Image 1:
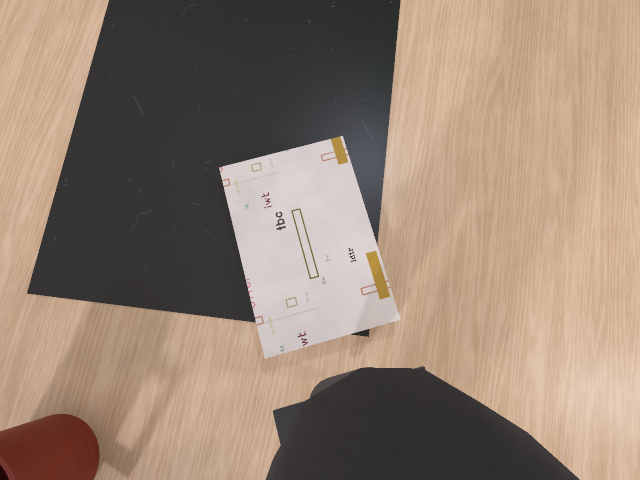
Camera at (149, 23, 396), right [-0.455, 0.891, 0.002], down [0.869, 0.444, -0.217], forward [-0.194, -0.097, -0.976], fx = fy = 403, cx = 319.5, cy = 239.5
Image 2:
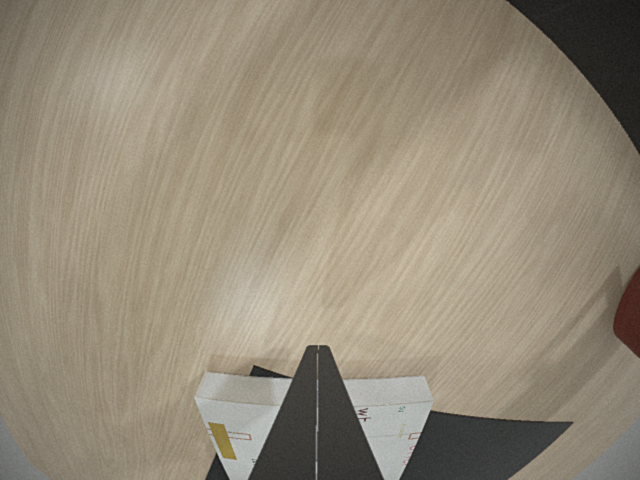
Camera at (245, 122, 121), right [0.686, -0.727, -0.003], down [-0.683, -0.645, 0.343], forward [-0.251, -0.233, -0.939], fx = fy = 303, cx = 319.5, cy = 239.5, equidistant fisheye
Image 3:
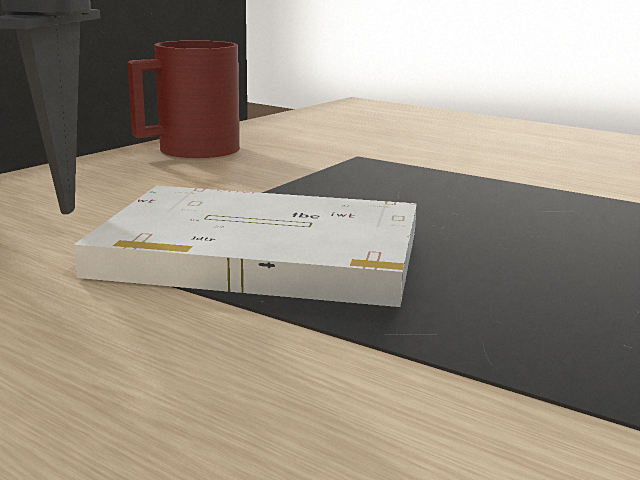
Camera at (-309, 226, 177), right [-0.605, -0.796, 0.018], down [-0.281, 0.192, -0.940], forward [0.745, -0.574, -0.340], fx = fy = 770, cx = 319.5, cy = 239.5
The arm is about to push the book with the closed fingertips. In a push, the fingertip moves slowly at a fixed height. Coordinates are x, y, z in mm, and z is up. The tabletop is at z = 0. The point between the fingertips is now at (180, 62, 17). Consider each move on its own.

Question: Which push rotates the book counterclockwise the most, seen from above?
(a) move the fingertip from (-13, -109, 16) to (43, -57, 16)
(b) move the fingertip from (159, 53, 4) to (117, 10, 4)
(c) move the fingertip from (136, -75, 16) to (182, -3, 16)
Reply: (c)

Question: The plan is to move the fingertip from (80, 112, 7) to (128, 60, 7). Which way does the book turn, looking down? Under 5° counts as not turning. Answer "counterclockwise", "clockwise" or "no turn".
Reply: clockwise

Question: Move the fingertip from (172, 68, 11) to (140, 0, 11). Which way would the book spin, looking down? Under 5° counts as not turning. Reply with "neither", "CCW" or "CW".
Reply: CW

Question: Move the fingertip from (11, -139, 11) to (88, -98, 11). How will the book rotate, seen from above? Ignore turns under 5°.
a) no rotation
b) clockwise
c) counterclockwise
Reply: c

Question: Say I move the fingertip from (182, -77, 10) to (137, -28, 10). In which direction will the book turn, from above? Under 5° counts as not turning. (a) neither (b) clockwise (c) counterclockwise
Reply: c

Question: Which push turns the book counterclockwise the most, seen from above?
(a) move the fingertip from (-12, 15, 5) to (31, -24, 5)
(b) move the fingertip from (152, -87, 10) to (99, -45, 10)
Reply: (a)

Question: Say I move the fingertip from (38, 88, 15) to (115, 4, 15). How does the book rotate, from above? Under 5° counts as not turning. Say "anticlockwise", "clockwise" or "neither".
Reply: clockwise

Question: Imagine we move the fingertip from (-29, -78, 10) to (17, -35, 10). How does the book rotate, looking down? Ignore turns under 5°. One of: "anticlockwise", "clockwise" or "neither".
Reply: clockwise

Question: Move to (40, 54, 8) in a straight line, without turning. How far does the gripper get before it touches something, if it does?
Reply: About 46 mm

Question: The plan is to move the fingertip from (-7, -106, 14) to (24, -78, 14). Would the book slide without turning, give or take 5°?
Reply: Yes.
